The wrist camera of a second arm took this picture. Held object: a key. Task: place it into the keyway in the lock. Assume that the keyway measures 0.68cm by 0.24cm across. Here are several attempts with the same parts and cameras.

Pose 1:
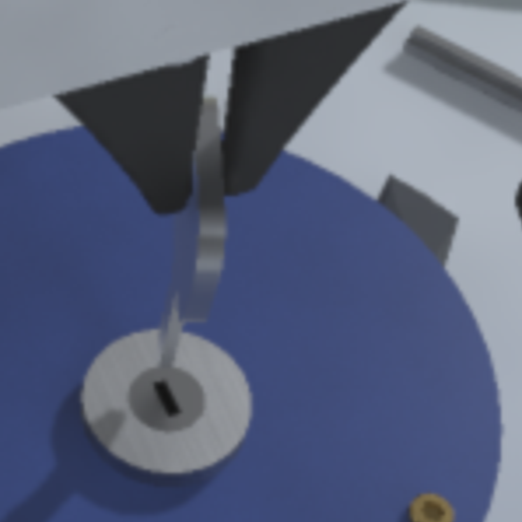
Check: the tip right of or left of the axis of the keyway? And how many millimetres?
left, 1.7 mm
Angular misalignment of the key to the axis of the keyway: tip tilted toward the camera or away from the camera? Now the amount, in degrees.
away, 9°
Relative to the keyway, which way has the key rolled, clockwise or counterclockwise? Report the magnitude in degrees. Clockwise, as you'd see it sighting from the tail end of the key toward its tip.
clockwise, 19°
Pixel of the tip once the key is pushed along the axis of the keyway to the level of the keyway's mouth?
(159, 377)
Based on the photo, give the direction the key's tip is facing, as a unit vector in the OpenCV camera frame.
[0.00, 0.45, 0.89]

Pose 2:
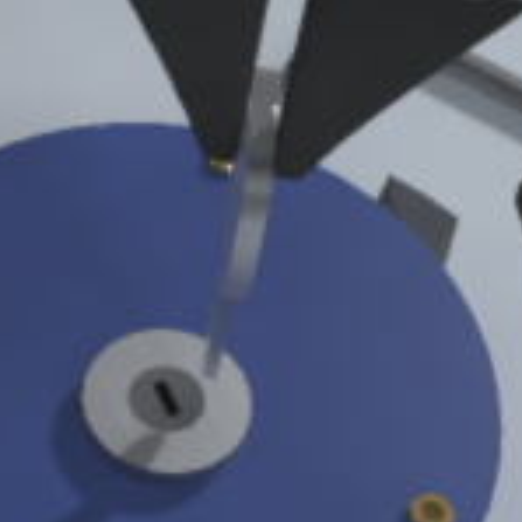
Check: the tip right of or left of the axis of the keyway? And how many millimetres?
right, 5.6 mm
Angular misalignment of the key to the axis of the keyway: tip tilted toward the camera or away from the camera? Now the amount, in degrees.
0°
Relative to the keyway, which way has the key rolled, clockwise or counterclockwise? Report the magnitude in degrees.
clockwise, 27°
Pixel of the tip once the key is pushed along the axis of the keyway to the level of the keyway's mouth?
(203, 395)
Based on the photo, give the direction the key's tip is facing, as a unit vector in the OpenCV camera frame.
[0.00, 0.59, 0.81]

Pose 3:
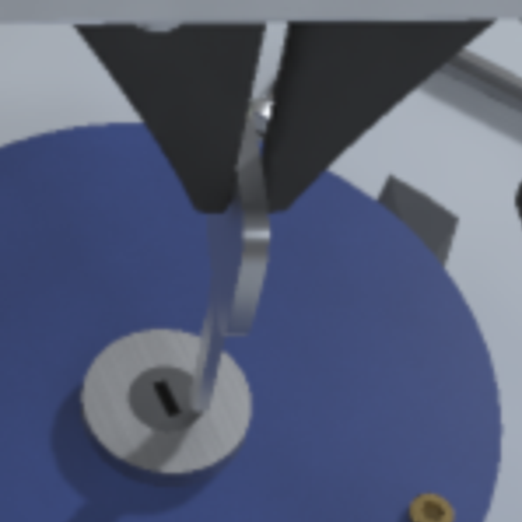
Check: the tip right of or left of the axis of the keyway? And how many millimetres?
right, 5.0 mm
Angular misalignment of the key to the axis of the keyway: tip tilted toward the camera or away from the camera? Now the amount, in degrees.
0°
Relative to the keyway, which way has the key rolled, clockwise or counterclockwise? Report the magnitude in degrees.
clockwise, 18°
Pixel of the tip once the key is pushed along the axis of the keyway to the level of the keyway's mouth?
(196, 409)
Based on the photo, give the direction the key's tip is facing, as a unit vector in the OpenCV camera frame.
[0.00, 0.59, 0.81]

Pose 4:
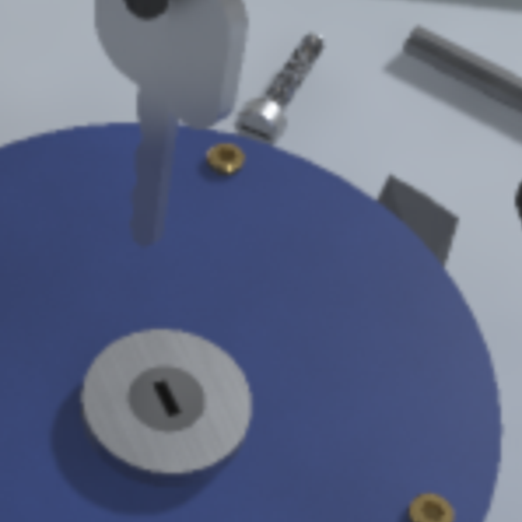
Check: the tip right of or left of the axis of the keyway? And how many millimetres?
left, 7.5 mm
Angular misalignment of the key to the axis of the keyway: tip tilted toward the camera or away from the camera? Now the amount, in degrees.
toward, 1°
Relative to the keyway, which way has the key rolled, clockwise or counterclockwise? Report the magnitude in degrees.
counterclockwise, 20°
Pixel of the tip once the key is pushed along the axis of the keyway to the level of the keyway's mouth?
(134, 306)
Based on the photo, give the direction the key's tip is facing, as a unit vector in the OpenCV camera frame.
[0.01, 0.60, 0.80]

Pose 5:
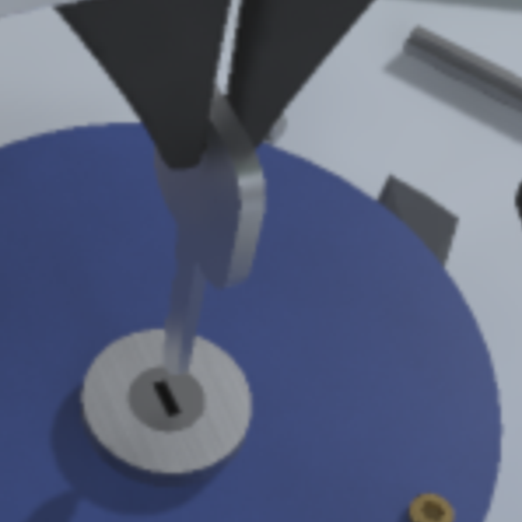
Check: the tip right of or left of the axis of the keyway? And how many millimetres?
0.0 mm
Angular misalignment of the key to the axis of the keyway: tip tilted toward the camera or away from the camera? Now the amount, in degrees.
0°
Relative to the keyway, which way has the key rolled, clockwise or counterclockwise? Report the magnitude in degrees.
0°
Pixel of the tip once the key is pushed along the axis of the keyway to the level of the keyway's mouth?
(166, 398)
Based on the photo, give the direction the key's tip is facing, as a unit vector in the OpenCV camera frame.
[0.00, 0.59, 0.81]

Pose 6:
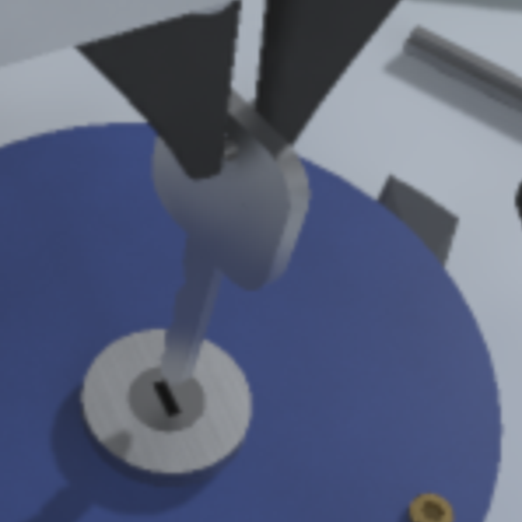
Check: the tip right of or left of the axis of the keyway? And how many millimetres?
0.0 mm
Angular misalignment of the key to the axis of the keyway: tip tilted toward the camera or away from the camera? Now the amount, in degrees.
toward, 2°
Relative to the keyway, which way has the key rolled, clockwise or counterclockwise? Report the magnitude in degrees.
counterclockwise, 15°
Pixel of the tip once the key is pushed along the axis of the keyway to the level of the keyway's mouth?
(166, 398)
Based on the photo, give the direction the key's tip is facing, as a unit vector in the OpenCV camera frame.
[-0.07, 0.60, 0.79]
